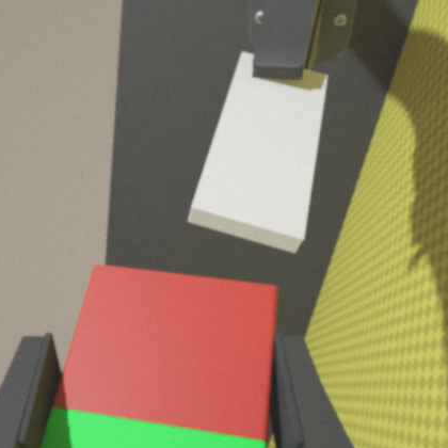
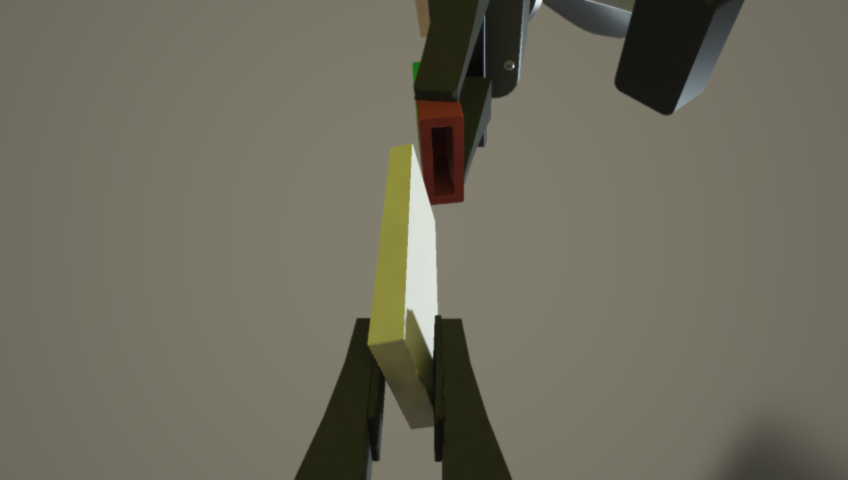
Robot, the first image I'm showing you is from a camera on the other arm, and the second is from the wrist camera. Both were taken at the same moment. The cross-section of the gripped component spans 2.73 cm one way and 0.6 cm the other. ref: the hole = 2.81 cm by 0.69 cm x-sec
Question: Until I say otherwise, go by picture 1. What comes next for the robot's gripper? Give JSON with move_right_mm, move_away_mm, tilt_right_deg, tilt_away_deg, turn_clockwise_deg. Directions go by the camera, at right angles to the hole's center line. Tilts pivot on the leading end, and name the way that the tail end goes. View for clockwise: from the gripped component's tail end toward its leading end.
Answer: {"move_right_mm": -10.8, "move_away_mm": -9.9, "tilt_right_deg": -5, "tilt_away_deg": -4, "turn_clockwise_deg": 10}

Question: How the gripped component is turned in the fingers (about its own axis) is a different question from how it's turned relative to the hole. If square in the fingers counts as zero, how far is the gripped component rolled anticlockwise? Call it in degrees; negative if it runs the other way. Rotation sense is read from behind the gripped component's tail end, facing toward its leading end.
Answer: +14
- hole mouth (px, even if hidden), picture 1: [184, 292]
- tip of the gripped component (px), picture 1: [244, 230]
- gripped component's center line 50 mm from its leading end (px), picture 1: [274, 102]
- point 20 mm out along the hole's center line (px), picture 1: [199, 213]
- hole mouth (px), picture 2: [443, 164]
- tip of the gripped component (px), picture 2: [414, 186]
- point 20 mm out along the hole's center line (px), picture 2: [449, 201]
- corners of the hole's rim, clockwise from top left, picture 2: [431, 128], [452, 126], [454, 195], [435, 197]
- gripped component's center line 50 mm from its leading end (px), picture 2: [409, 320]
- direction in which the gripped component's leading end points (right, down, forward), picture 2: [0.00, -0.63, 0.77]
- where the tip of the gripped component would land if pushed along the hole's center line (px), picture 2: [409, 141]
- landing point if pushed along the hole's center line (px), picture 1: [233, 321]
